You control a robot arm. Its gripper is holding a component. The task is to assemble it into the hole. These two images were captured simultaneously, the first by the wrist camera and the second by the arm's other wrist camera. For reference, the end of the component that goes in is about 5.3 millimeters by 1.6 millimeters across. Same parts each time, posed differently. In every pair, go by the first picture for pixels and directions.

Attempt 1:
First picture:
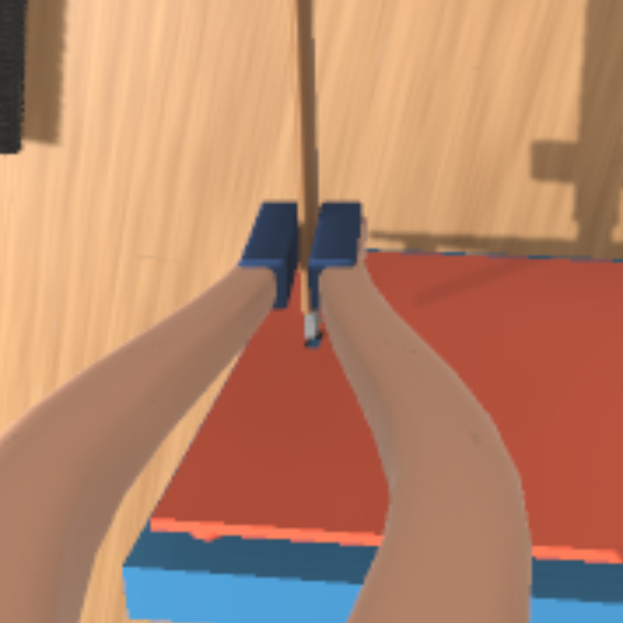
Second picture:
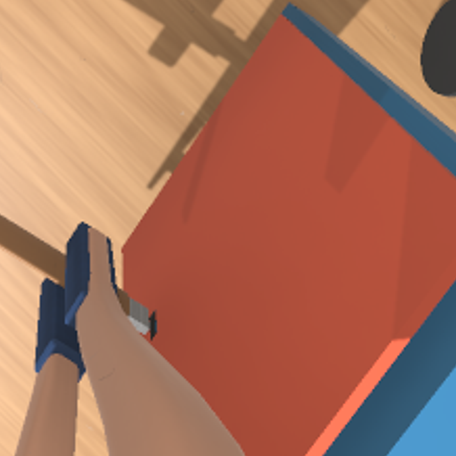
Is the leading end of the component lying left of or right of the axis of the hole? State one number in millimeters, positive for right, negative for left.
-0.2

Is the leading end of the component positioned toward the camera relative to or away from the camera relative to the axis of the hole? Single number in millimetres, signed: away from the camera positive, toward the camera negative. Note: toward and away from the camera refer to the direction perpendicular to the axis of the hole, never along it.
0.3

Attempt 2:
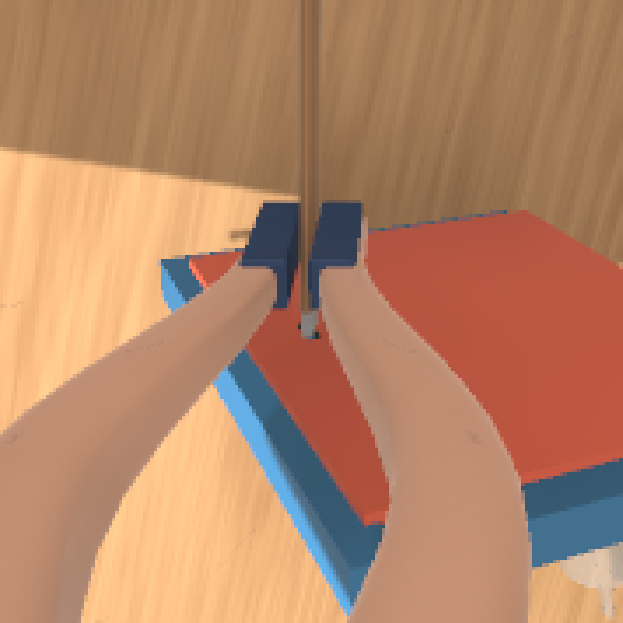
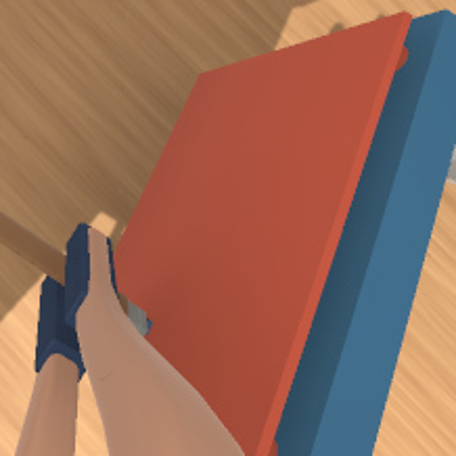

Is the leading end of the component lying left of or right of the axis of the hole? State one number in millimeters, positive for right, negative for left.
0.1

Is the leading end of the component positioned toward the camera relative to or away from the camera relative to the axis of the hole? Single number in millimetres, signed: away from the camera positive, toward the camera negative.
-0.3

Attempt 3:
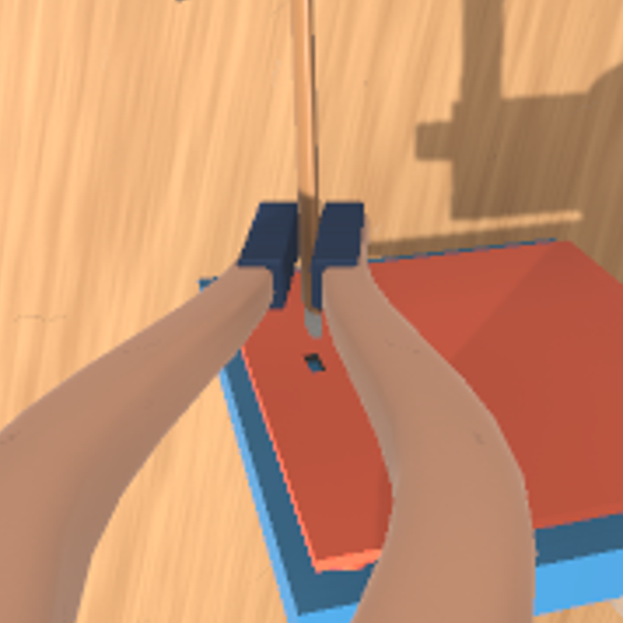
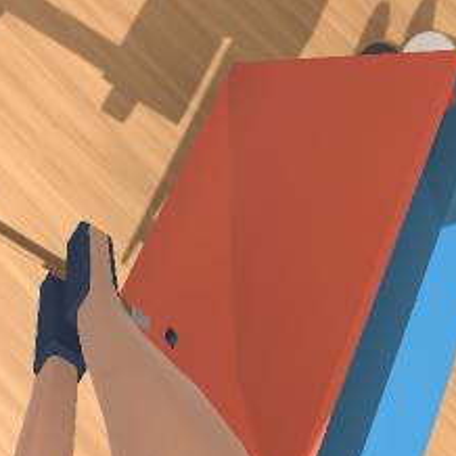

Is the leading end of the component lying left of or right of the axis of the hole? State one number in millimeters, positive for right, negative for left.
0.0

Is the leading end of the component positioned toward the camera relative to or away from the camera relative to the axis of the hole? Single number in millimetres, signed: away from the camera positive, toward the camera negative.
0.2
